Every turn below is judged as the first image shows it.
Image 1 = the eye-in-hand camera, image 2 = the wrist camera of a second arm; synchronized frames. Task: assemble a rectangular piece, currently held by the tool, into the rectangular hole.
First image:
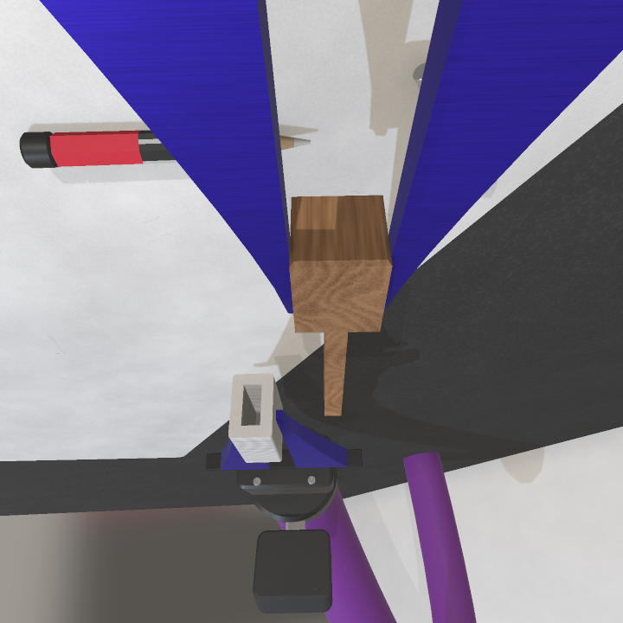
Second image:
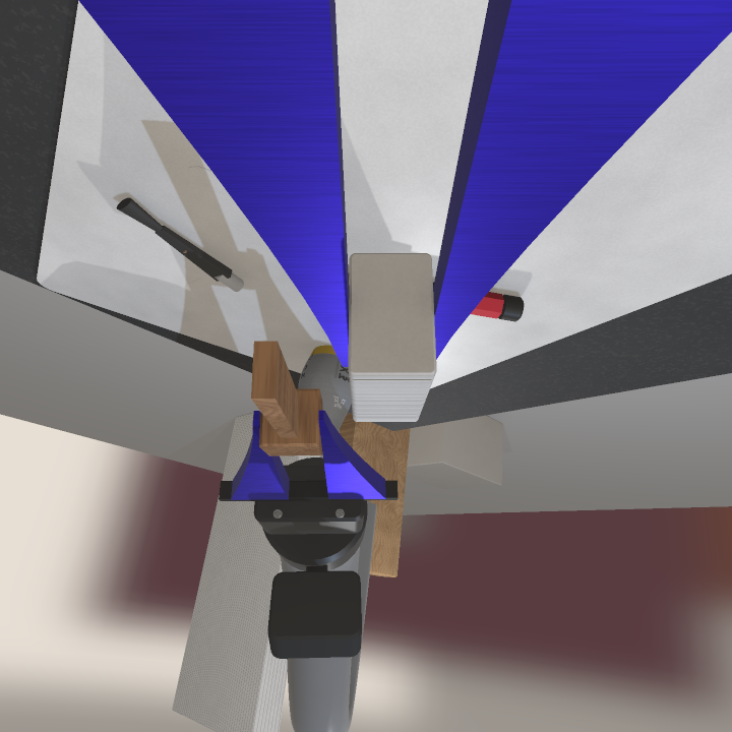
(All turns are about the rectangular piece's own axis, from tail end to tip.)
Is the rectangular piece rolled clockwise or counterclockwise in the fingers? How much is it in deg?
0 deg
